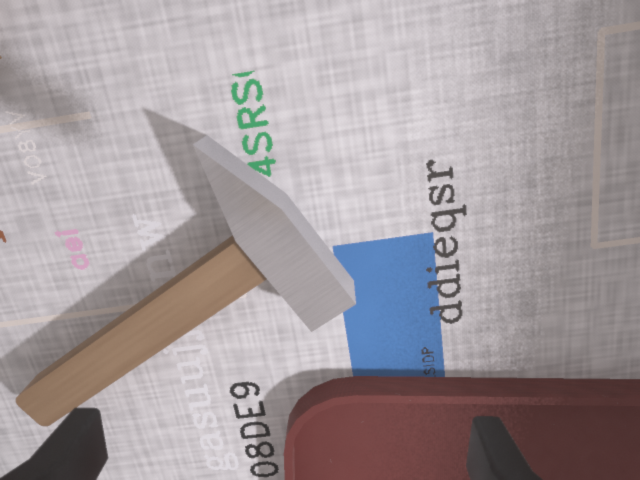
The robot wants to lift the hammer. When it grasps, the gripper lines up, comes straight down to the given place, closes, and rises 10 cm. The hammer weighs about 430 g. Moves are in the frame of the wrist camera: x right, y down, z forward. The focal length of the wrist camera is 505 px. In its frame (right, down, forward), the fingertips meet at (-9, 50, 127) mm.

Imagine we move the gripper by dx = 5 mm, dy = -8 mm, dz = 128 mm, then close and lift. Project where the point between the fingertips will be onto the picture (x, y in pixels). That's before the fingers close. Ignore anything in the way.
(312, 324)

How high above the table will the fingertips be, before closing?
8 mm

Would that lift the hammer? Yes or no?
No

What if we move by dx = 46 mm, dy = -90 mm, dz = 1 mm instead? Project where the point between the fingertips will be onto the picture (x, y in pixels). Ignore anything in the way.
(466, 81)

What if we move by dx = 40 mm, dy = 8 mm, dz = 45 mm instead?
(412, 409)

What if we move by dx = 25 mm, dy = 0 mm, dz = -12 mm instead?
(389, 458)

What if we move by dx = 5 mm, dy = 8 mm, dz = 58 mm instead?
(308, 399)

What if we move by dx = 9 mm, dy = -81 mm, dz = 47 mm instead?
(322, 149)
